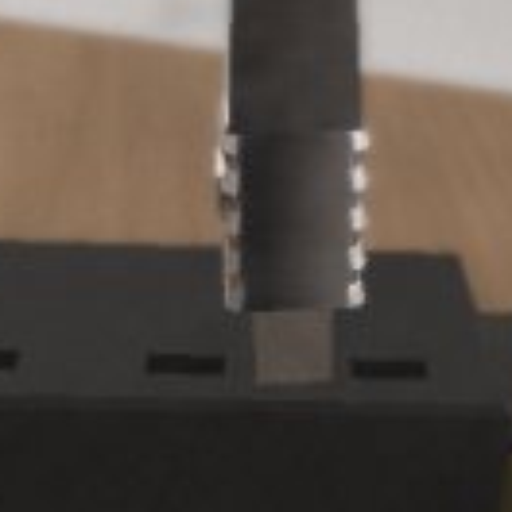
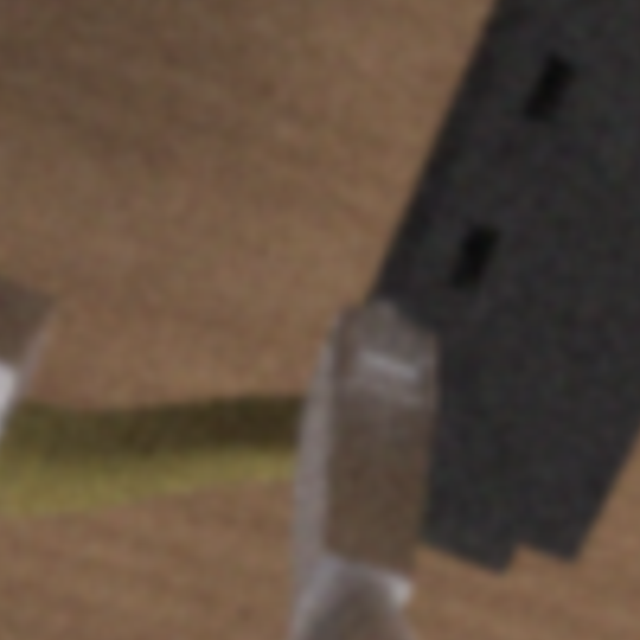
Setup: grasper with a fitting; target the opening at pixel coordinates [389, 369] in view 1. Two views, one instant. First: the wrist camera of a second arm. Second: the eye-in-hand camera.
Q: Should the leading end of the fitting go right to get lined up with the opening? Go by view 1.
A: Yes
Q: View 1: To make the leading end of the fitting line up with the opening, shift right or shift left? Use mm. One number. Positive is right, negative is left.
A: 7.4
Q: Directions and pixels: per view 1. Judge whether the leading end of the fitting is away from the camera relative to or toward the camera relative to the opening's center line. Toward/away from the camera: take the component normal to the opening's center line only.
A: Toward
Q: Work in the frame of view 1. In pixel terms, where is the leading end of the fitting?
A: [292, 374]
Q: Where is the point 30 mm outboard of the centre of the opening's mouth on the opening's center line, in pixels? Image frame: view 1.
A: [426, 18]
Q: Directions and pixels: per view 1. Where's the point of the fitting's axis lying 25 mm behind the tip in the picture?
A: [291, 67]
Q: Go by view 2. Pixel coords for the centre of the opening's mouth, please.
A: [403, 413]
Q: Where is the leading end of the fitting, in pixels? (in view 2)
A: [374, 330]
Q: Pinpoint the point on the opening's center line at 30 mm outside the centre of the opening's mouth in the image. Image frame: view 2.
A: [388, 596]
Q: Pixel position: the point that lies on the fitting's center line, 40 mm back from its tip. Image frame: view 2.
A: [355, 552]
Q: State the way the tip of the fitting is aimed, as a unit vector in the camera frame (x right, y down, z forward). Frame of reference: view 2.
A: [-0.06, -0.46, 0.89]
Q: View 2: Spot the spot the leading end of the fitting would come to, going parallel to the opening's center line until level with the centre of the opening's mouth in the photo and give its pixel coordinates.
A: [376, 313]
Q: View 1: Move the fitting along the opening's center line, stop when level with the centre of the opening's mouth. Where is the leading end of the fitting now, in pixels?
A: [290, 409]
